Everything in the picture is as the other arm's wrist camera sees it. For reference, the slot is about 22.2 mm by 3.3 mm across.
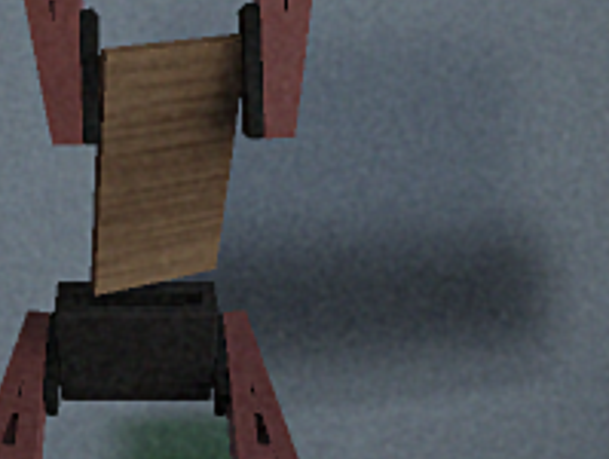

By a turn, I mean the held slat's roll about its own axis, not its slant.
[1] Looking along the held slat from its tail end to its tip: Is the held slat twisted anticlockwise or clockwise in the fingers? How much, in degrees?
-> anticlockwise, 22 degrees
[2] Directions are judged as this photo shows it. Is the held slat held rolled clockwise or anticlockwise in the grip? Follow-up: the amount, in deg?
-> anticlockwise, 22 degrees
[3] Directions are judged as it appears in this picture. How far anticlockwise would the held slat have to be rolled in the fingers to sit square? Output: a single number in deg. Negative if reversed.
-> -22
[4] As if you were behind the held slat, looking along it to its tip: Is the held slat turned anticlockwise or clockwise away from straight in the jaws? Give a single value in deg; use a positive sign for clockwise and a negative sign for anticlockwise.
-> -22
